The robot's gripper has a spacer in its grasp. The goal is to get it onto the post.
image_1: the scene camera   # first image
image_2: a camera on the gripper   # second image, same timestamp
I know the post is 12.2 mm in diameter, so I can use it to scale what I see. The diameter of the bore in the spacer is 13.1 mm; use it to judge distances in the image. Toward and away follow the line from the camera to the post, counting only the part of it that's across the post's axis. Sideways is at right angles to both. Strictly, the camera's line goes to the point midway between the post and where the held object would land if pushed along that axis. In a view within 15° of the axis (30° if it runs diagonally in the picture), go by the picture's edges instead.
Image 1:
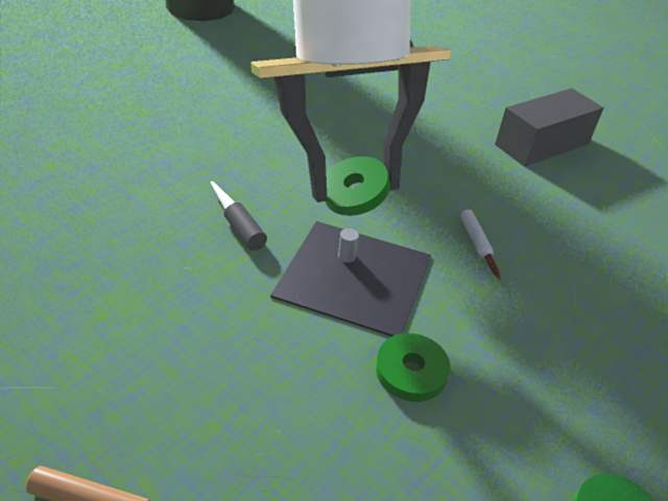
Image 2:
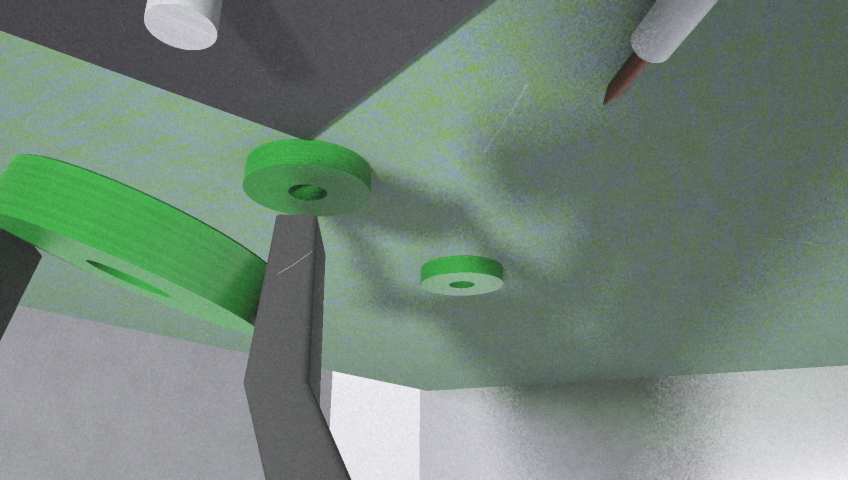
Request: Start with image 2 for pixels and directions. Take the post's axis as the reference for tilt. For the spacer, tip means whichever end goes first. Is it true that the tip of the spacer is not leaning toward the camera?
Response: No
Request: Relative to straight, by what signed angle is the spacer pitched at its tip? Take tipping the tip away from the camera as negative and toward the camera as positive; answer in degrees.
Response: +9°
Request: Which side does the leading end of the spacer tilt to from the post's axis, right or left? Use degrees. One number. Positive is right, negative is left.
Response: 18
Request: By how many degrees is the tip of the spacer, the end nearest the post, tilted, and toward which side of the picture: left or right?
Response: 18° to the right
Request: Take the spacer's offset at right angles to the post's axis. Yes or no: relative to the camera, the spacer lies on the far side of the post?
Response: Yes
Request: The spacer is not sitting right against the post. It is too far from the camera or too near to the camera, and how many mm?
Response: Too far from the camera, by 1.0 mm.
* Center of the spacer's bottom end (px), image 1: (356, 190)
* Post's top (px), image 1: (349, 234)
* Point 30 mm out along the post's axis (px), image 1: (353, 198)
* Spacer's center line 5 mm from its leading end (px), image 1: (355, 184)
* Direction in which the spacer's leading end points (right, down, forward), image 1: [0.25, 0.62, 0.75]
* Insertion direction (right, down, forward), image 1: [-0.08, 0.73, 0.68]
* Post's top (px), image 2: (181, 28)
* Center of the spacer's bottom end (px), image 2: (157, 229)
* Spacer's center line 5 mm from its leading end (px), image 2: (141, 257)
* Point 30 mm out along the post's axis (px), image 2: (155, 181)
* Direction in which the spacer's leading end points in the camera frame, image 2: [0.35, -0.88, 0.32]
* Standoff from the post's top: 37.6 mm
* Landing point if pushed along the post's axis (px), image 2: (189, 33)
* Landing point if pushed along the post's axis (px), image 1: (351, 235)
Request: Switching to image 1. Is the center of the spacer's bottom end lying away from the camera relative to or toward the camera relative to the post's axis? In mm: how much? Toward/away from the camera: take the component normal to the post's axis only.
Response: Toward, 1.0 mm
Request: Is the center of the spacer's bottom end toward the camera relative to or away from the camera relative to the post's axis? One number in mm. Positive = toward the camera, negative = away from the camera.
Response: 1.0
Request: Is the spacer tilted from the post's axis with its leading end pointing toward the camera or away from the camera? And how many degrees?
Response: Away, 9°
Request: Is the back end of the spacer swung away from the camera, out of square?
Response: No
